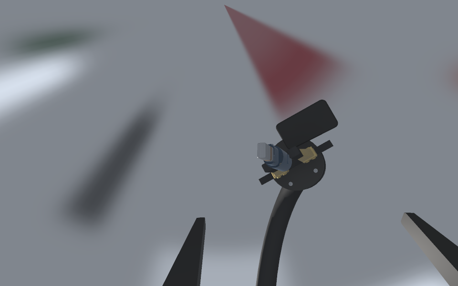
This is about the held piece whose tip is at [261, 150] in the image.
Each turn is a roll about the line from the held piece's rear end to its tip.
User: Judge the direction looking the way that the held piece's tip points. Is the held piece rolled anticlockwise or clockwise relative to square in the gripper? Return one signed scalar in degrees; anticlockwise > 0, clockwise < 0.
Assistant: 28

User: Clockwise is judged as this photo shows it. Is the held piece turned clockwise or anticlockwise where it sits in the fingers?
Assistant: clockwise

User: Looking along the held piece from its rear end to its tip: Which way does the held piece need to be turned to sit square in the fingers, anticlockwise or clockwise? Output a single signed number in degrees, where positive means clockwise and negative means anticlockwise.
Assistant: 28

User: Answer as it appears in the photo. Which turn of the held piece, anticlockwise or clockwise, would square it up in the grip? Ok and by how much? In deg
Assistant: 28 deg anticlockwise
